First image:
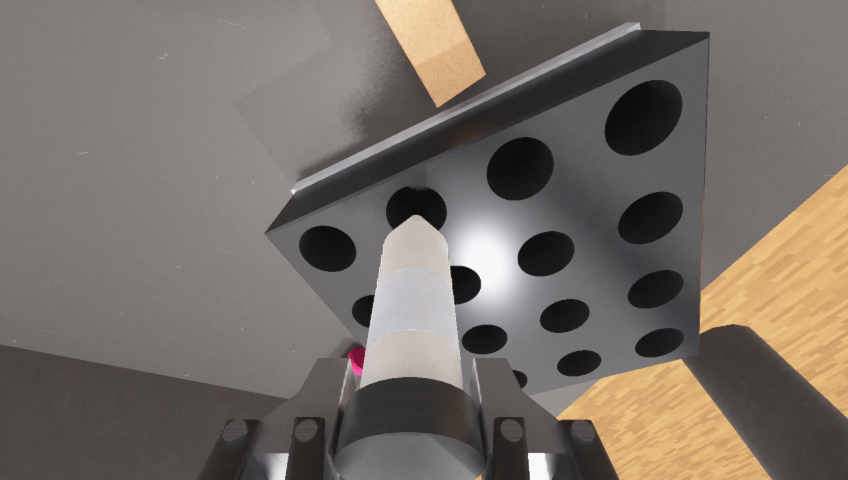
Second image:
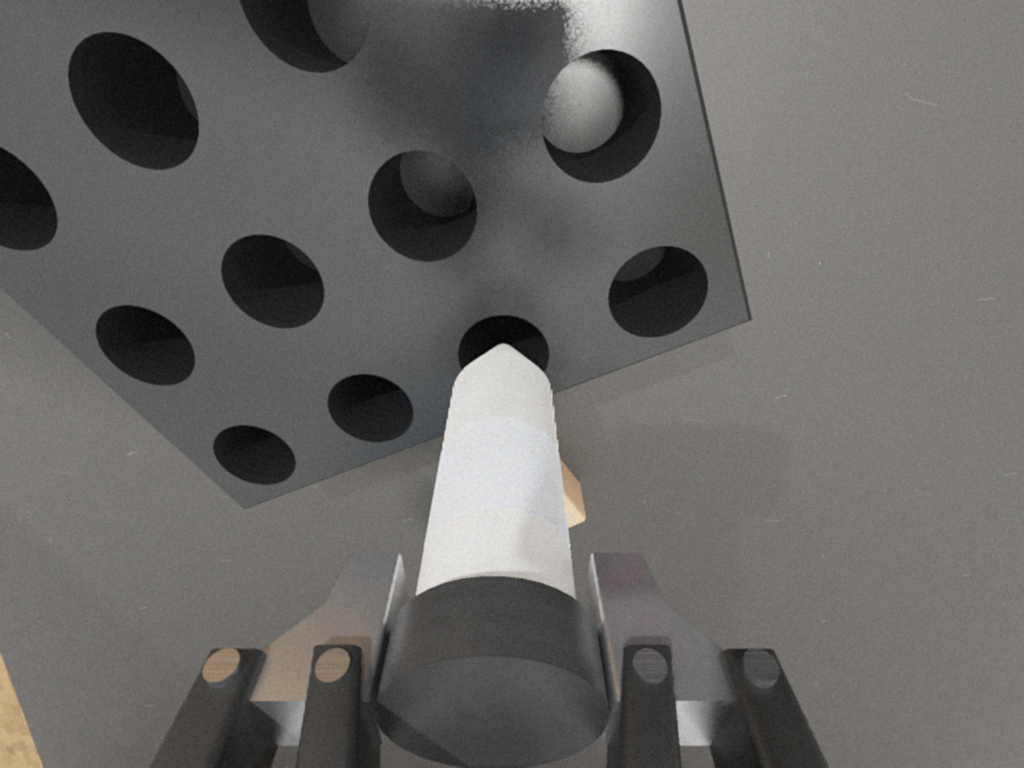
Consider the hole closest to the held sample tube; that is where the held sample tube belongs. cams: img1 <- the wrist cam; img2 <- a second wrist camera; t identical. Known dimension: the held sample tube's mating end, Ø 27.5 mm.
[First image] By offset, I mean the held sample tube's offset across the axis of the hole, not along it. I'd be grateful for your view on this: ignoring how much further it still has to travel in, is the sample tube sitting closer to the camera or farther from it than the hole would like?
farther
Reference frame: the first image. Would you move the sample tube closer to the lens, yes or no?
Yes
